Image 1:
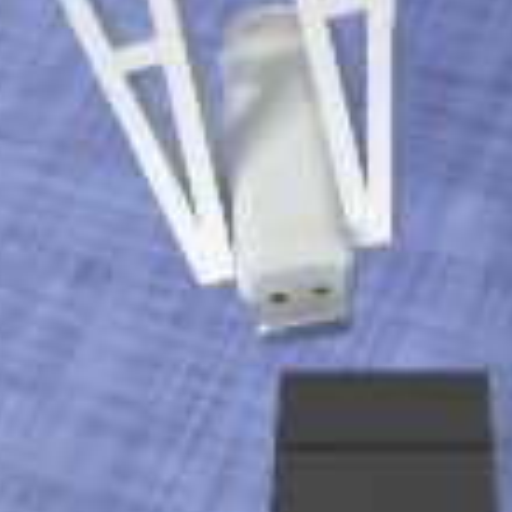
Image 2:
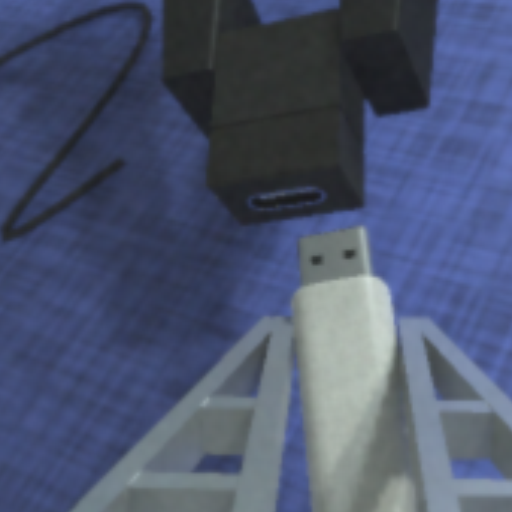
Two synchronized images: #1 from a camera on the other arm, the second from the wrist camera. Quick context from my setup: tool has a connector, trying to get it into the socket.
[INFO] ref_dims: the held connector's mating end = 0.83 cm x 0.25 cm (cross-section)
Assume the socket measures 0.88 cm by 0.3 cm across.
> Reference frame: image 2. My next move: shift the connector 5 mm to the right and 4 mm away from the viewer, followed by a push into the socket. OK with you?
Not yet. That move goes the wrong way. Swing the connector's rear end 7.4 degrees to the left, pivoting on its tip. Roll it 6.8 degrees anticlockwise, as seen from its rear end. Shift the connector 5 mm to the left and 4 mm away from the viewer. Then push it straight in.

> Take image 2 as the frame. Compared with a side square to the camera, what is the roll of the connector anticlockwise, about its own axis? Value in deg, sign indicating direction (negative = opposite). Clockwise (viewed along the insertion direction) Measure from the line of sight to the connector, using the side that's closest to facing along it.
8.1

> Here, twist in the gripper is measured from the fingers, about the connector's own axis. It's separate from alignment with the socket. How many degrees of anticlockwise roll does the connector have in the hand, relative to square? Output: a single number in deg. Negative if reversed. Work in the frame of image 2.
10.7
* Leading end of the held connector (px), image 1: (305, 332)
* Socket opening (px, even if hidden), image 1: (384, 410)
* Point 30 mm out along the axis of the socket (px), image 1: (384, 169)
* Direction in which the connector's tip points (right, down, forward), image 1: [0.12, 0.60, -0.79]
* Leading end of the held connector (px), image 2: (332, 235)
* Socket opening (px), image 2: (286, 198)
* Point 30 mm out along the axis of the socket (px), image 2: (274, 448)
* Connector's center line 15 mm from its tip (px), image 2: (348, 362)
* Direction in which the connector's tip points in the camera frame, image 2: [-0.08, -0.87, 0.48]
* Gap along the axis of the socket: 7 mm
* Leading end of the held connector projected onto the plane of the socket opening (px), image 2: (333, 182)
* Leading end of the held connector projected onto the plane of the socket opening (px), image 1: (302, 394)
